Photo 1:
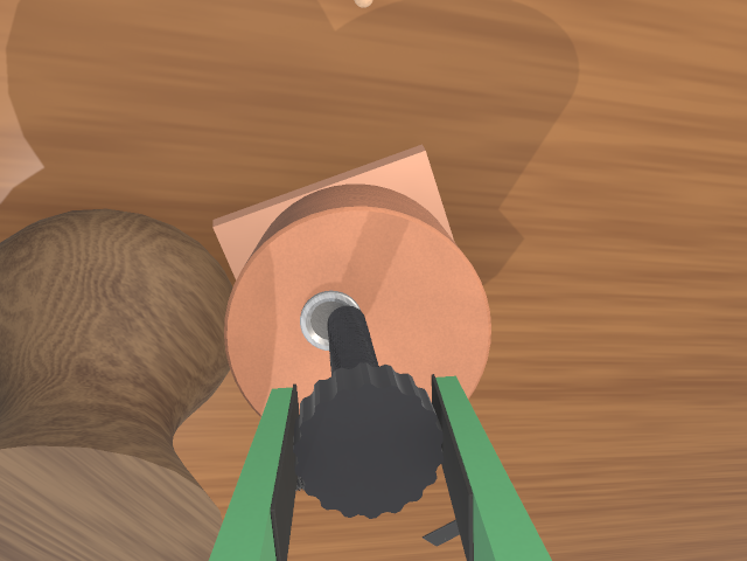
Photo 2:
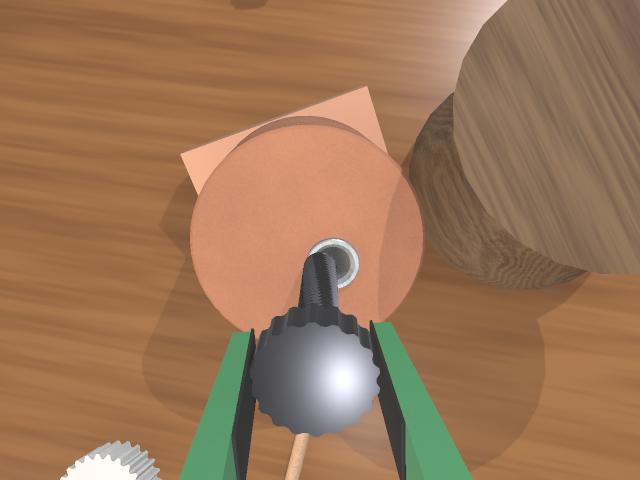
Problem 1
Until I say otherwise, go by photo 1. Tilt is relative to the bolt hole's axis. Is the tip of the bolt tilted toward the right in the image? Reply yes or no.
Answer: no
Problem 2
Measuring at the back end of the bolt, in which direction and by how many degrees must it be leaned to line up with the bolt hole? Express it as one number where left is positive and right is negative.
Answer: +4°
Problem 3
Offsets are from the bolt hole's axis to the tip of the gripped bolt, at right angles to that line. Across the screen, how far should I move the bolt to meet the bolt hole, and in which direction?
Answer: 5 mm to the left
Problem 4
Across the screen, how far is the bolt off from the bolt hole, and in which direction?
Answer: 5 mm to the right
